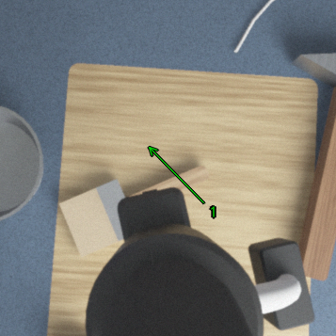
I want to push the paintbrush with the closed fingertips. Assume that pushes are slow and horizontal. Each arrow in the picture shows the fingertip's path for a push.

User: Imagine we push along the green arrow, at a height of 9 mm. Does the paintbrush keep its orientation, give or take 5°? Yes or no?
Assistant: No
